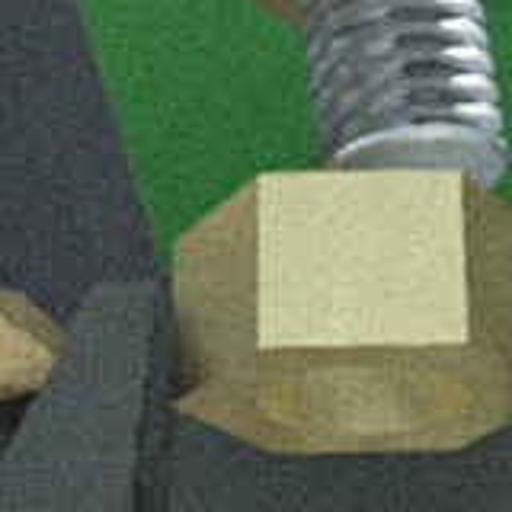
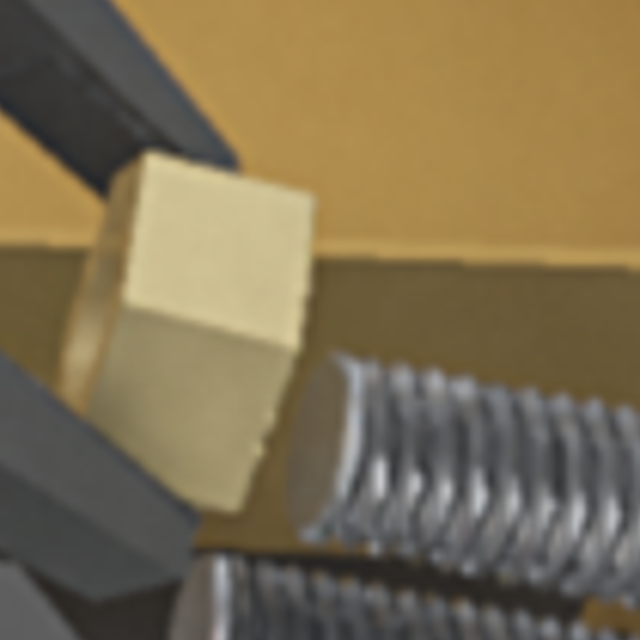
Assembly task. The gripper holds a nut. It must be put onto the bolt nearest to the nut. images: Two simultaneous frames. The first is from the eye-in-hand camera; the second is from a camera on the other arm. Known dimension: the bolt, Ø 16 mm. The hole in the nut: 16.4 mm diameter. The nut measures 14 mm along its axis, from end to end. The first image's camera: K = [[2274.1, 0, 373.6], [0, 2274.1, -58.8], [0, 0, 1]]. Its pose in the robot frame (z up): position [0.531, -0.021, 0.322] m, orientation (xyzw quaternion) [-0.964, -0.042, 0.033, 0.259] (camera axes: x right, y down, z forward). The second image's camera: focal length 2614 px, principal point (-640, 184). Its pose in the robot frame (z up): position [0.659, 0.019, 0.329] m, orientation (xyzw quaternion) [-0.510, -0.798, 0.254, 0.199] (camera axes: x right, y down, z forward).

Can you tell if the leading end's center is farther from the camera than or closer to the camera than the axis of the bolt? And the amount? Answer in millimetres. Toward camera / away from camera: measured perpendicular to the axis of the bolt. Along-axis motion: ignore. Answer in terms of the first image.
3.3 mm closer

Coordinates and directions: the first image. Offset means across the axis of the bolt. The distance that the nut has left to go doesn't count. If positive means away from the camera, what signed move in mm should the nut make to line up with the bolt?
+3.3 mm

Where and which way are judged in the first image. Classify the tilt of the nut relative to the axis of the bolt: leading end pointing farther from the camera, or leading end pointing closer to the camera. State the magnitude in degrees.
1° closer

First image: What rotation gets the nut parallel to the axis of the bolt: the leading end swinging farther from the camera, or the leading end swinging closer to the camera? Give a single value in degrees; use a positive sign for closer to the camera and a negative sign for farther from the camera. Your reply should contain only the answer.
-1

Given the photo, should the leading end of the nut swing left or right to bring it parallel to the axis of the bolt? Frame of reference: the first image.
left

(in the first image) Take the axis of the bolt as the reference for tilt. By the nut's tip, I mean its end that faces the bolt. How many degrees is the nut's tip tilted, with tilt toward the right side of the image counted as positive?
6°
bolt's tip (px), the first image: (414, 177)
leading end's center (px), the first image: (361, 234)
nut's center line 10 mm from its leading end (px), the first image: (363, 355)
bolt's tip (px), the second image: (315, 444)
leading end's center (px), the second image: (258, 359)
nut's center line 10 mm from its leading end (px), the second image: (136, 326)
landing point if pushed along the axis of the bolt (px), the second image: (328, 373)
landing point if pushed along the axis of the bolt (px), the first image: (352, 169)

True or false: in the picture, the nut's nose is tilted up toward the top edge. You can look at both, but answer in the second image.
False

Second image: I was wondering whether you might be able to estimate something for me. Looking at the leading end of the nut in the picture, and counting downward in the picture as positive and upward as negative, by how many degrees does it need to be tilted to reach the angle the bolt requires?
-4°
